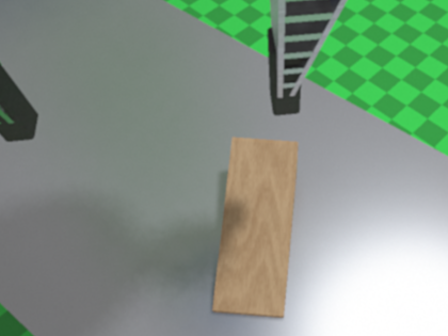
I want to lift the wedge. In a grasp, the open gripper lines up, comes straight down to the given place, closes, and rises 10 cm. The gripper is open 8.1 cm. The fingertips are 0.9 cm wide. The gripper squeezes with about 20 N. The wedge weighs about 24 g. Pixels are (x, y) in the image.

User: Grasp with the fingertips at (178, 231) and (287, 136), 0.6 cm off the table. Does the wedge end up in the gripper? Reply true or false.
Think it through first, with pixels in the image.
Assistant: Way in: clear.
The fingers overlap it by 2.0 cm from their tips.
They meet a corner or a slope.
That's too steep for friction to hold.
Answer: false
